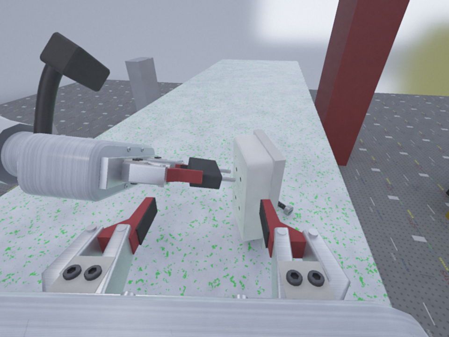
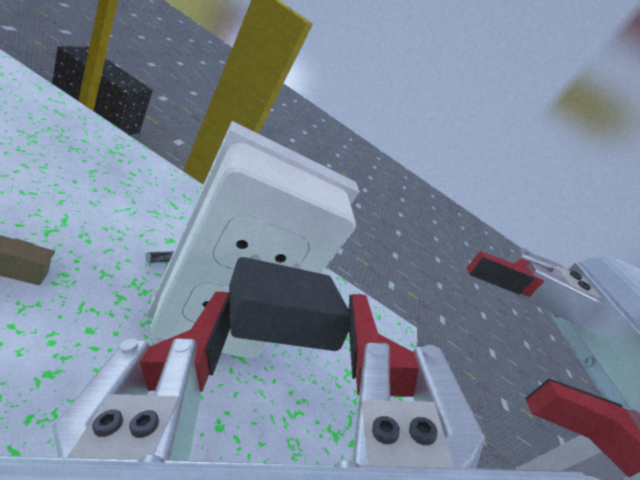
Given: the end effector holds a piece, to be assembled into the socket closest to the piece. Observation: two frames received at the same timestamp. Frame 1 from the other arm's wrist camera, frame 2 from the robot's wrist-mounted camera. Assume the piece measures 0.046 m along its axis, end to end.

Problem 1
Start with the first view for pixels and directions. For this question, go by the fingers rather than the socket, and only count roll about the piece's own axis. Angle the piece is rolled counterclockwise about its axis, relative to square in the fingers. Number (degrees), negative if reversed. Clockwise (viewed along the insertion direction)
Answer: -20
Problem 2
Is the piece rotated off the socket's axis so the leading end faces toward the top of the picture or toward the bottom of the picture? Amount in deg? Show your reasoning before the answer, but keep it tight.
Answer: Leading end at [232, 175]
30 mm back along its center line: [205, 172]
If it were straight, that would be at [204, 179]
The difference has a component of 6.3 px toward the top of the picture
At about 0.96 px/mm, that's 6.3 / 0.96 = 6.6 mm
Its back end leans asin(6.6 / 30) = 13° that way, so its leading end points toward the bottom of the picture
Answer: down, 13 deg
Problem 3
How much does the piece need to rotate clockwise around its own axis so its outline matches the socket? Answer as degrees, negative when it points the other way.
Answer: 7
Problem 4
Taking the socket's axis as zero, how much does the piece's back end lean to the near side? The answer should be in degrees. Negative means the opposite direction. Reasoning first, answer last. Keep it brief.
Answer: If it were straight, the piece would be seen about 80° from end-on
It's seen about 70° from end-on
Its back end leans 80 - 70 = 10° to the near side, so its leading end points to the far side
Answer: 10
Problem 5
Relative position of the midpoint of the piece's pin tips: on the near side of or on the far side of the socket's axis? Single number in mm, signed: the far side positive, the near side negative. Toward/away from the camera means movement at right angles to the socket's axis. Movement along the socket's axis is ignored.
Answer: -6.3
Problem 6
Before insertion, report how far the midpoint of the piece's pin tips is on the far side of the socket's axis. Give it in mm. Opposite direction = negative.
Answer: -6.3
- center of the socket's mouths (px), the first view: [238, 174]
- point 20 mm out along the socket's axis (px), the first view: [220, 176]
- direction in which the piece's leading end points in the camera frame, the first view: [0.95, 0.12, 0.30]
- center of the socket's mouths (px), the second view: [261, 251]
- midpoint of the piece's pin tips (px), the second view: [276, 262]
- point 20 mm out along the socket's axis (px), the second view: [260, 282]
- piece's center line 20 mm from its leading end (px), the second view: [283, 286]
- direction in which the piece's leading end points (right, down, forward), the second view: [-0.24, -0.40, 0.88]
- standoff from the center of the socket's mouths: 7.8 mm
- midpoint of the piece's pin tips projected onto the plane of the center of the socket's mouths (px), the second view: [275, 251]
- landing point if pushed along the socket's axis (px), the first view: [239, 175]
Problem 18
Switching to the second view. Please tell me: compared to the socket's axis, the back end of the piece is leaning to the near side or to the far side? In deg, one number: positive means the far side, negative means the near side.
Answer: -14
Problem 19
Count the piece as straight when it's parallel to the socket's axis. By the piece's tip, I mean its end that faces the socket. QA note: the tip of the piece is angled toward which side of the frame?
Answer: Left
